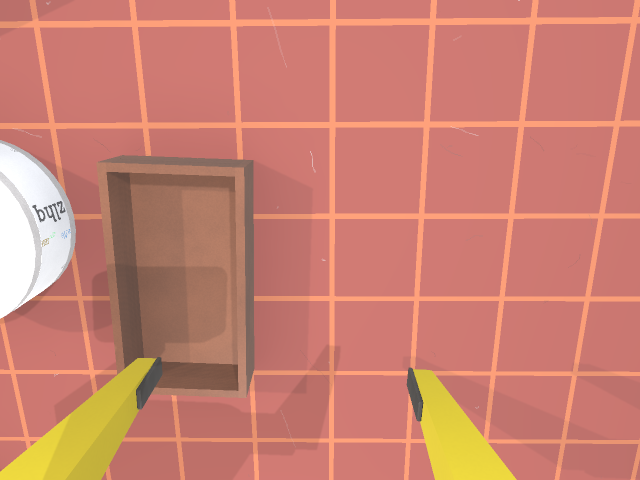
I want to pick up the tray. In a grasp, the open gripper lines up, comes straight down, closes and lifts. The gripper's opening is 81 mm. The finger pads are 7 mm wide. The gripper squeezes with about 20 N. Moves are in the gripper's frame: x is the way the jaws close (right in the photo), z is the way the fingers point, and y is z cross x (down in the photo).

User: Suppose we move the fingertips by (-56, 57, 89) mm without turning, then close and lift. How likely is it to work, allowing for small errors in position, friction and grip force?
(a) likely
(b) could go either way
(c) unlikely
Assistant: b

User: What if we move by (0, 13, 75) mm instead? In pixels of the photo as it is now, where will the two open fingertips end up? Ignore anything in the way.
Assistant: (214, 306) and (379, 313)

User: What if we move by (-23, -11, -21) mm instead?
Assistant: (53, 369) and (341, 381)
